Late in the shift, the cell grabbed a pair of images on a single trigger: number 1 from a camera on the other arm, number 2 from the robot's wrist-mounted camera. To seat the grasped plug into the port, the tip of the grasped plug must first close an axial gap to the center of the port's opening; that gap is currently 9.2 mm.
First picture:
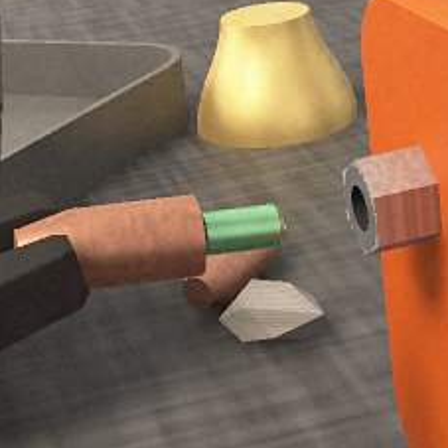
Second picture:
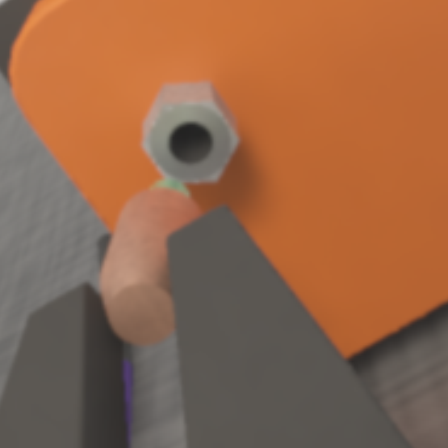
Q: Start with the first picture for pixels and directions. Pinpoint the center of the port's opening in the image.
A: (360, 208)

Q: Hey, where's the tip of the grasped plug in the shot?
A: (280, 224)

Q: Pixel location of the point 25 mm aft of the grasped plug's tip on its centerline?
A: (86, 248)

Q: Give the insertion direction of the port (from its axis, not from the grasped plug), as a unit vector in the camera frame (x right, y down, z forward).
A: [0.95, -0.22, 0.20]

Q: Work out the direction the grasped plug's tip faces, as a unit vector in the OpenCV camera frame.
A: [0.97, -0.13, 0.21]

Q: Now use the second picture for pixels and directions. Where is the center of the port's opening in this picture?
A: (190, 142)

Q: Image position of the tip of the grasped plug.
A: (168, 197)

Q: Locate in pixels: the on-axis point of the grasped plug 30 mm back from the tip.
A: (146, 298)

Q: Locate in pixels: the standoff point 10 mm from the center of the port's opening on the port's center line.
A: (192, 171)

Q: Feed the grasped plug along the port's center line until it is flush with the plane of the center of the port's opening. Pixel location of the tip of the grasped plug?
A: (168, 170)

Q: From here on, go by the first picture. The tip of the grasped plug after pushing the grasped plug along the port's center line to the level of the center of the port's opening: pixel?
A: (349, 209)

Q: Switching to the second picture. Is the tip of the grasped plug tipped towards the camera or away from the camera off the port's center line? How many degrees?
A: Away, 4°

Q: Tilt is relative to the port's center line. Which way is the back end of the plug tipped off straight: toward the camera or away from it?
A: The back end is tipped toward the camera.

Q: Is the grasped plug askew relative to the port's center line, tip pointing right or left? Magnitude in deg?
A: Right, 4°

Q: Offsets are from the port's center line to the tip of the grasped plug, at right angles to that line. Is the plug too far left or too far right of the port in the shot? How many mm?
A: Left, 3.0 mm

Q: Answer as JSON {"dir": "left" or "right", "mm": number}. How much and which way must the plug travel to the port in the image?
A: {"dir": "right", "mm": 3.0}

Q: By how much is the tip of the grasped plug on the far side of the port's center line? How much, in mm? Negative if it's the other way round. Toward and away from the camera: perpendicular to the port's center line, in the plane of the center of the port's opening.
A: 3.8

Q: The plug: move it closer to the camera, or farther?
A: Closer
